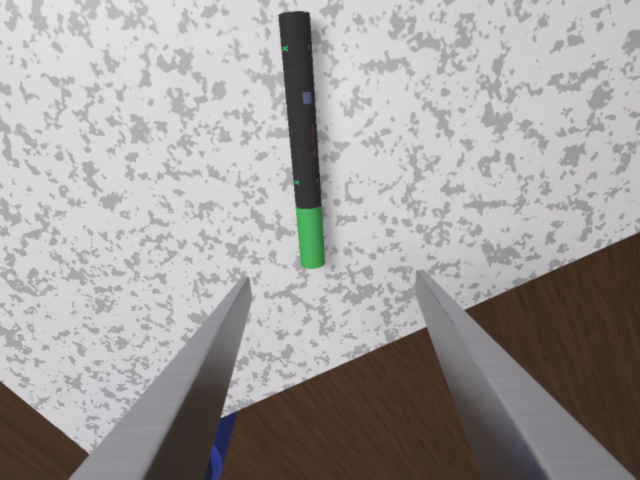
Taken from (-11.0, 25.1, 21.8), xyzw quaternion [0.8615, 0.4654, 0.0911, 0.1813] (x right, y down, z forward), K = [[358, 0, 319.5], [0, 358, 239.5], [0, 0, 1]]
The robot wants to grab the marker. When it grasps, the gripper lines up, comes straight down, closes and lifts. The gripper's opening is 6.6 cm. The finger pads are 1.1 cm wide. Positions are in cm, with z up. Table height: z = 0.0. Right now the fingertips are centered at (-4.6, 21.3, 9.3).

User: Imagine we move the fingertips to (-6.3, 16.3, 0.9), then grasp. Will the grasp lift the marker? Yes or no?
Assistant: No

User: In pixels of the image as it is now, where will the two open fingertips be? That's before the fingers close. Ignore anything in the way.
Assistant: (197, 236) and (300, 232)

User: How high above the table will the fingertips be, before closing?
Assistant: 0.9 cm
